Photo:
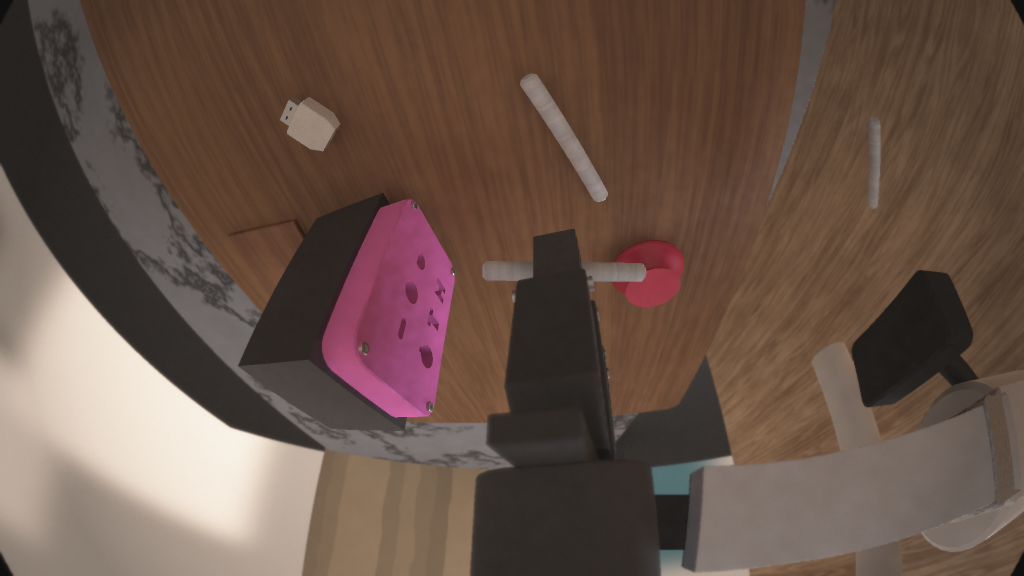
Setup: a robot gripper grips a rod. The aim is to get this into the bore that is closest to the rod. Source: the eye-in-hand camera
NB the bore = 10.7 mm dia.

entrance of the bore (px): (411, 292)
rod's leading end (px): (482, 270)
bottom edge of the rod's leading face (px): (482, 277)
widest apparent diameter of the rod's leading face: 12 px
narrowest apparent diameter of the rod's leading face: 1 px
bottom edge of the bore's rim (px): (414, 303)
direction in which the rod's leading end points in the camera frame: [-1.00, 0.00, -0.01]
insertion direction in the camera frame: [-0.96, 0.18, 0.24]
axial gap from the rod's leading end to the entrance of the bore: 33.9 mm
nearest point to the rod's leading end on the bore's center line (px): (482, 277)
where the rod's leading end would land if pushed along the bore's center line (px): (412, 285)
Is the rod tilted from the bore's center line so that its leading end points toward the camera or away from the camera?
toward
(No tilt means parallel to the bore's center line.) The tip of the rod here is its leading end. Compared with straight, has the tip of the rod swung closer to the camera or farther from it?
closer
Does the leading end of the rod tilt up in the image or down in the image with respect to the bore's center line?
up
